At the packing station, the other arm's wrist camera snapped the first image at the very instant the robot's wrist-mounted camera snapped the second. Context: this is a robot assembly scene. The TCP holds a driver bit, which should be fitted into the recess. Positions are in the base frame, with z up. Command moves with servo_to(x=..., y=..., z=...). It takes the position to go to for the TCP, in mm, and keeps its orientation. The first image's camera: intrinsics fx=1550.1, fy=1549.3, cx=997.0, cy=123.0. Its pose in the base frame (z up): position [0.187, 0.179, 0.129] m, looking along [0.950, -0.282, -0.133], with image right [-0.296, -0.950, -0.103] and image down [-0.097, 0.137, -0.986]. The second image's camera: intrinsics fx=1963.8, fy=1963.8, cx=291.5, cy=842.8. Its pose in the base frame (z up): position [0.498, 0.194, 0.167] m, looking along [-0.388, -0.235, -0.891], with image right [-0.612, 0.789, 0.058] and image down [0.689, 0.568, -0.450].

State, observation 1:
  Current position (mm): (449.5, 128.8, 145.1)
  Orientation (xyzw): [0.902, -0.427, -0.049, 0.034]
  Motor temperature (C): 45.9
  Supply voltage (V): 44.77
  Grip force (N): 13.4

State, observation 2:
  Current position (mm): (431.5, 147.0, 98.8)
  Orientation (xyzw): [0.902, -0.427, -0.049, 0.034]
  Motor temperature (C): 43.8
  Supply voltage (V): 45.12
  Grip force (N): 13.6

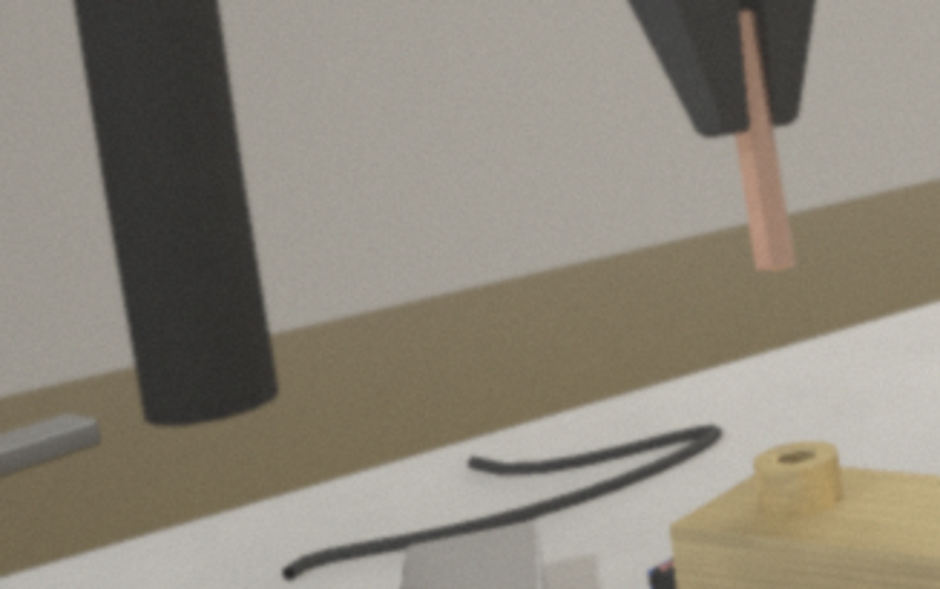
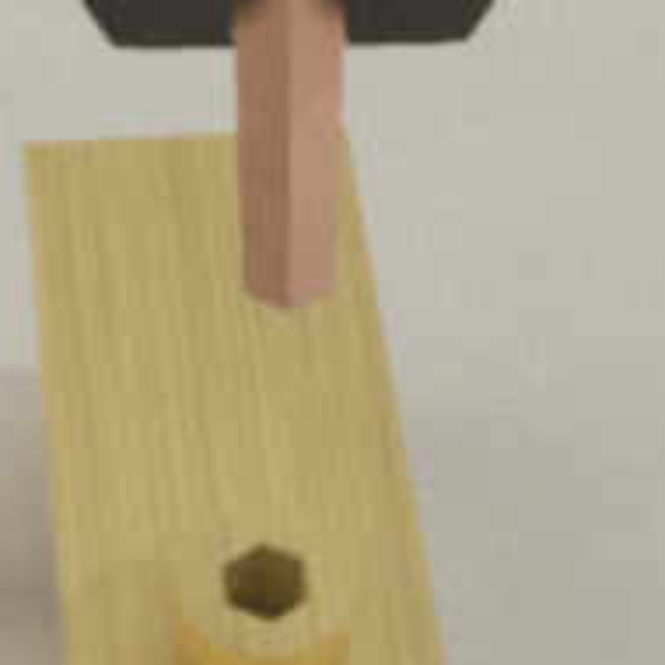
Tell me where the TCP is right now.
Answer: (431.5, 147.0, 98.8)
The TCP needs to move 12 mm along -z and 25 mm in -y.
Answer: servo_to(x=431.5, y=122.0, z=86.8)
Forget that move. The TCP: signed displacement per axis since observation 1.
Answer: (-18.0, 18.2, -46.3)
